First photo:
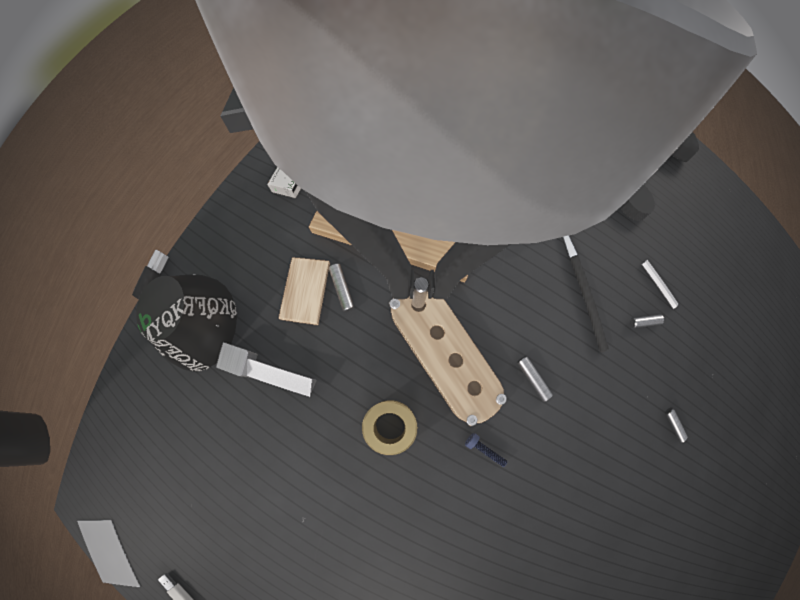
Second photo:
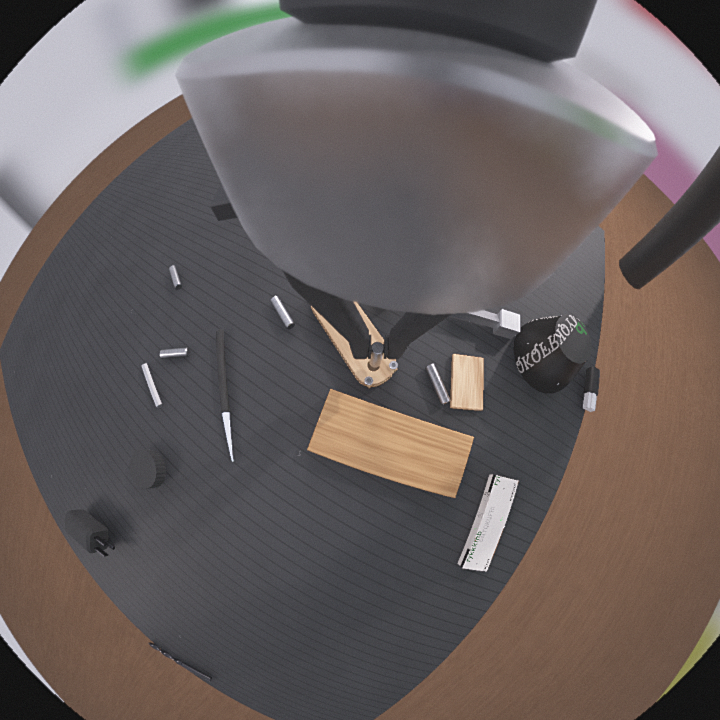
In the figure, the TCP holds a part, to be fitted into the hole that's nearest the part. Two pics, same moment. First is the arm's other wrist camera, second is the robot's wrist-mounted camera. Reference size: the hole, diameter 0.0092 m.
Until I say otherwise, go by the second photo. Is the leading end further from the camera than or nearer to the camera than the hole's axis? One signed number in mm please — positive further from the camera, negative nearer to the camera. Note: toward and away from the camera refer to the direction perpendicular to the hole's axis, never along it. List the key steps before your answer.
The second photo: leading end at (375, 362), hole at (373, 365)
The first photo: leading end at (418, 301), hole at (418, 304)
Let g be the gap along the axis, d the offset away from the second photo's camera, and s the offset to the right in the second photo
s ≈ 0.7 mm
In the second photo it looks 2.3 mm out along the axis: 0.29 g + 0.96 d - 0.01 s = 2.3
In the first photo it looks 1.4 mm out along the axis: 0.26 g - 0.97 d - 0.01 s = 1.4
Solving: g = 6.8 mm, d = 0.4 mm
Answer: 0.4
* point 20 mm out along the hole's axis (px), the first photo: (420, 295)
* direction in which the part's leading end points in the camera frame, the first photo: [0.00, 0.28, 0.96]
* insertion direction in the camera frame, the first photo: [0.00, 0.27, 0.96]
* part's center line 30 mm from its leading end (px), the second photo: (377, 348)
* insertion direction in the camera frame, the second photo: [0.00, 0.30, 0.95]
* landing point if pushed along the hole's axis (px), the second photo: (374, 364)
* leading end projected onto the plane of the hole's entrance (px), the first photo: (417, 304)

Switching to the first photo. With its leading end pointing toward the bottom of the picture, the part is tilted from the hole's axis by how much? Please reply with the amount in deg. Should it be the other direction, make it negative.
1
